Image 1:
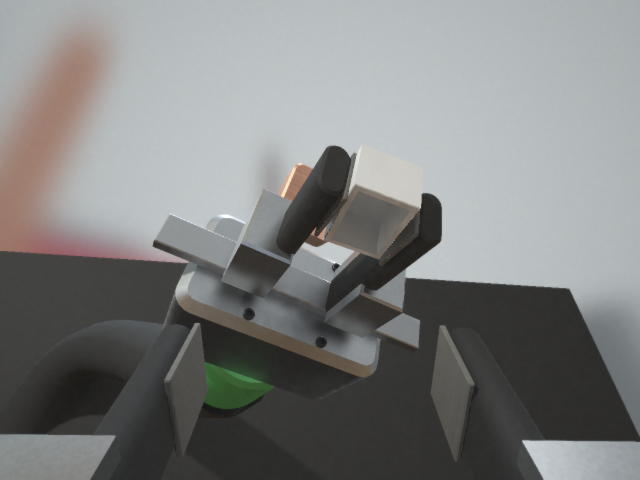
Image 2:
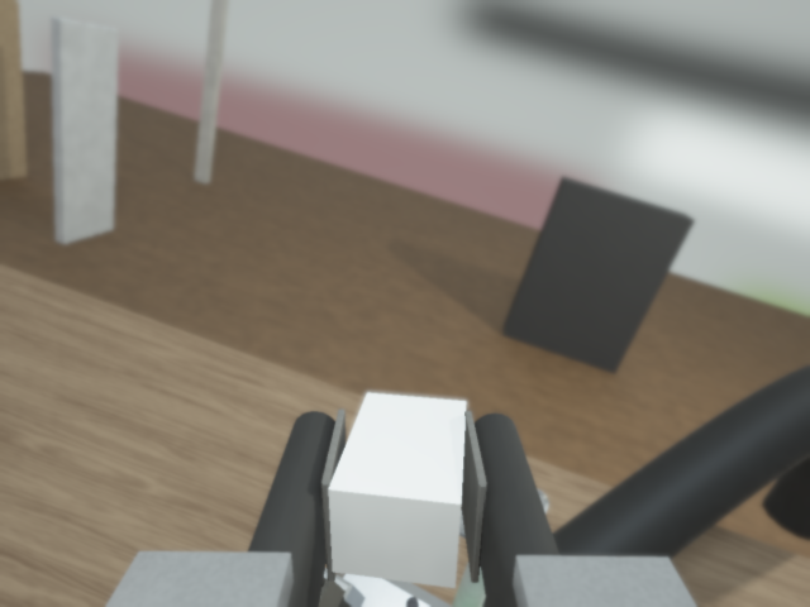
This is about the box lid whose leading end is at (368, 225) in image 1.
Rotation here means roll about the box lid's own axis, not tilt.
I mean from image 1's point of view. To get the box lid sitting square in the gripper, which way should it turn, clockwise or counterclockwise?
clockwise
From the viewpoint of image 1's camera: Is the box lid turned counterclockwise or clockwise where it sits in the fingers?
counterclockwise
